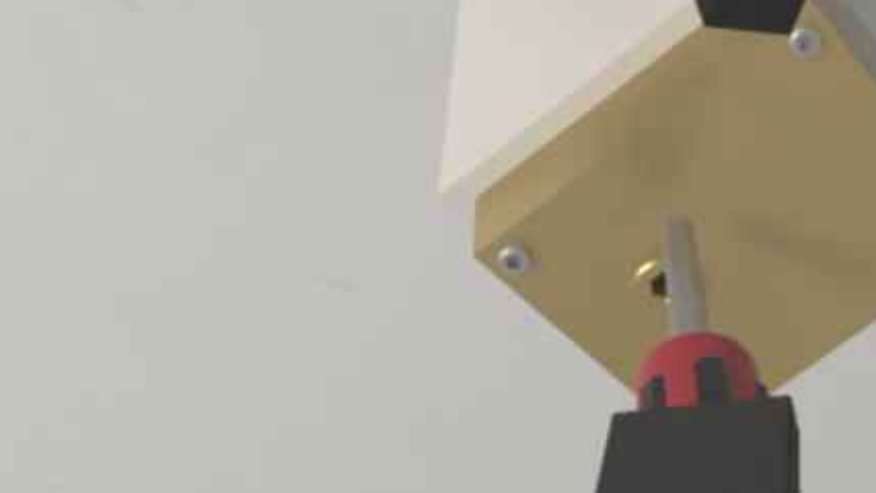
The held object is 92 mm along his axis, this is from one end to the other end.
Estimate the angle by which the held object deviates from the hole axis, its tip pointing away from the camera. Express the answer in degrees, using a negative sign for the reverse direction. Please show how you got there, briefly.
Tip at (677, 227)
30 mm back along its center line: (689, 317)
If it were straight, that would be at (706, 335)
The difference has a component of 20.5 px towards the camera
At about 5.04 px/mm, that's 20.5 / 5.04 = 4.1 mm
Its tail end leans asin(4.1 / 30) = 8° that way, so its tip points away from the camera
Final answer: 8
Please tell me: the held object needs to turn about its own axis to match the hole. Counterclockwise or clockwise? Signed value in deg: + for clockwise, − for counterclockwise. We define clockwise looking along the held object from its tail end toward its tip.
-24
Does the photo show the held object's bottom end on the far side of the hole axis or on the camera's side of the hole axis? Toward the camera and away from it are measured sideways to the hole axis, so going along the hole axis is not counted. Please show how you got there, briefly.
Tip at (677, 227), hole at (665, 287)
Gap along the axis ≈ 9.2 mm
Pushed straight in, it lands at (670, 200)
Its miss has a component of 83.5 px towards the camera
Scale that way ≈ 4.22 px/mm
Offset = 83.5 / 4.22 = 19.8 mm
Final answer: Camera's side
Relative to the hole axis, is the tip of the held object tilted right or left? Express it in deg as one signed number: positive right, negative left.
4
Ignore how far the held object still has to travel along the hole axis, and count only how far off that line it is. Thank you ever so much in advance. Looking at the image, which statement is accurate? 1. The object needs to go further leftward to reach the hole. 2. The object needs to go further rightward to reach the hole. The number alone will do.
1
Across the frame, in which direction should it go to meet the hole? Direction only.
left
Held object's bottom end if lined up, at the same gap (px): (671, 317)
